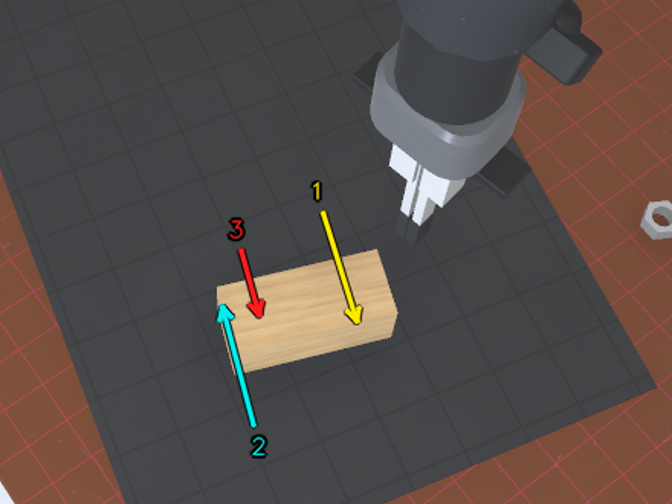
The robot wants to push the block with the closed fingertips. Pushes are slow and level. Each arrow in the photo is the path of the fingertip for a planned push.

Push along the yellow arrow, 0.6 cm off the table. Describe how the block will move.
It slides, and turns clockwise by about 35° (seen from above).

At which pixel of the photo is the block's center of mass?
[305, 312]

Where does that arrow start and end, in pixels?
From [323, 212] to [356, 321]
